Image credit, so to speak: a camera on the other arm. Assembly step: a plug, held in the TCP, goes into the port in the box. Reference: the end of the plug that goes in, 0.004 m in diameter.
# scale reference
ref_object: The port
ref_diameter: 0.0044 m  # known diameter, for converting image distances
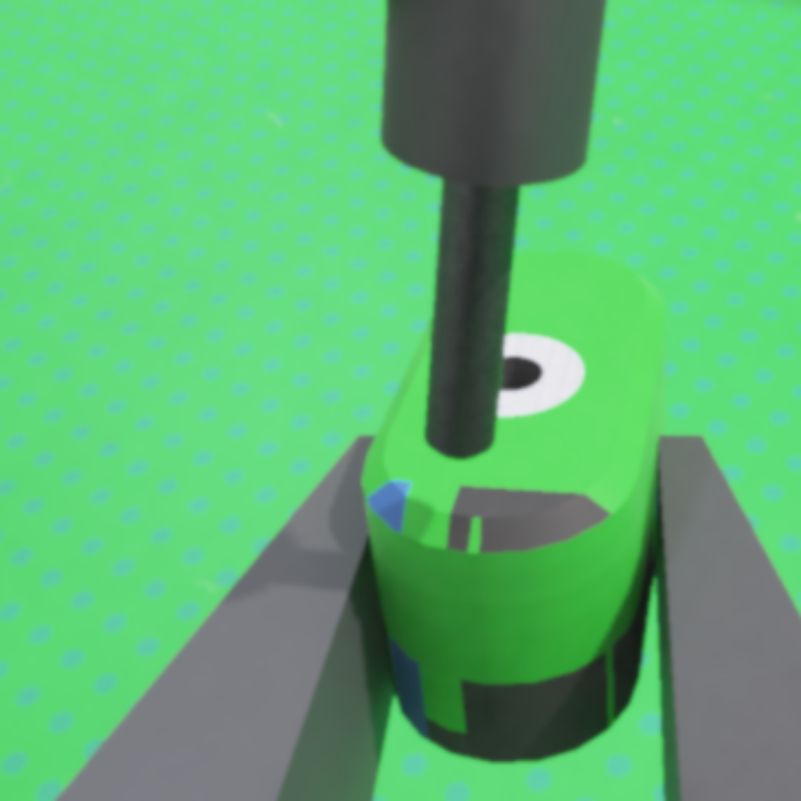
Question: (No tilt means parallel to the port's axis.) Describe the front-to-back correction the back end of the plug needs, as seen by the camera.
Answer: Leaning toward the camera
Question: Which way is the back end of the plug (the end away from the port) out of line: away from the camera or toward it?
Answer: Away from the camera
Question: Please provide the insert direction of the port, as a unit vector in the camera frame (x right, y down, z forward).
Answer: [0.01, 0.85, 0.53]
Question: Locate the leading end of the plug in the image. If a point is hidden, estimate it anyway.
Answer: [458, 446]
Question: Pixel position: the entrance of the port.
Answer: [511, 374]
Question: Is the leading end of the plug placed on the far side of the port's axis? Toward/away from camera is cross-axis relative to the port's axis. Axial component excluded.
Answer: No
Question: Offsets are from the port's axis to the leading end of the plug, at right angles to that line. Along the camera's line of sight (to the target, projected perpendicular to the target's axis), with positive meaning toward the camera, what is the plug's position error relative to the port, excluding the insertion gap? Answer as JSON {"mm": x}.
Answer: {"mm": 15.0}
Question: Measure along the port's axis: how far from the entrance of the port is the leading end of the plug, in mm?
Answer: 5.4 mm
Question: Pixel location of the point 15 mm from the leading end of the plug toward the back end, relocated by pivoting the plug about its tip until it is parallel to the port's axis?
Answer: [435, 204]
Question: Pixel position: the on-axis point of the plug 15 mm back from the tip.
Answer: [480, 200]
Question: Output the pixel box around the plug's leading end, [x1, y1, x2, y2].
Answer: [433, 432, 483, 460]
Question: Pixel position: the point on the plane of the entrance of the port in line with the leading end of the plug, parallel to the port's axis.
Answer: [466, 521]
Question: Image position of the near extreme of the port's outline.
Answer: [513, 392]
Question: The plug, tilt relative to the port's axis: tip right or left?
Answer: Left
